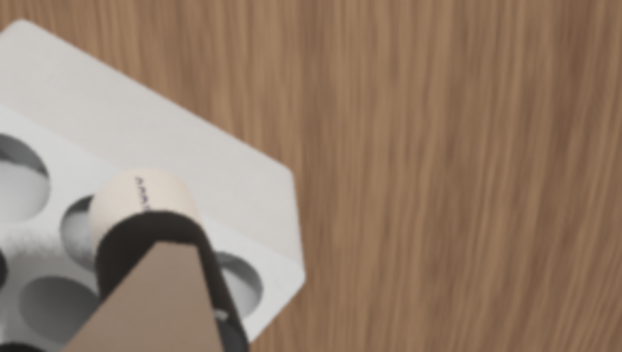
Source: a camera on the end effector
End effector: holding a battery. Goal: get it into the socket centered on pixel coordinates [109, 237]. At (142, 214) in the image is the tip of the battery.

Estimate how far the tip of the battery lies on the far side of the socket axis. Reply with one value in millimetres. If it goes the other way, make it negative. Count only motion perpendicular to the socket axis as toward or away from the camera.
-13.1
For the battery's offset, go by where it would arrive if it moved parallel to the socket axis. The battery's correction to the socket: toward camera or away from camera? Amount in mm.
Away from camera, 13.1 mm.
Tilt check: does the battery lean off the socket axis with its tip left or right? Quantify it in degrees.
15° left
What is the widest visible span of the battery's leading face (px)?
107
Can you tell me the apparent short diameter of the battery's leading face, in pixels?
89
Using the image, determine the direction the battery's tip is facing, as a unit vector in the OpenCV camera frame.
[-0.25, -0.45, 0.86]
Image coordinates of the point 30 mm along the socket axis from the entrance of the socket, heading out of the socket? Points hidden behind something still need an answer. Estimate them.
(86, 314)
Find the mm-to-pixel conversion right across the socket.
3.9
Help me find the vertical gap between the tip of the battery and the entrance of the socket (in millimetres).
5.0
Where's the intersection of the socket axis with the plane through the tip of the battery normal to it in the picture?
(105, 248)
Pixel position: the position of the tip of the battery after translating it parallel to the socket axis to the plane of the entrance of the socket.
(145, 203)
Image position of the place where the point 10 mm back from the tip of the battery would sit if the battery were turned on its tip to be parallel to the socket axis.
(136, 238)
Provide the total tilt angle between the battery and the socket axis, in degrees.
16
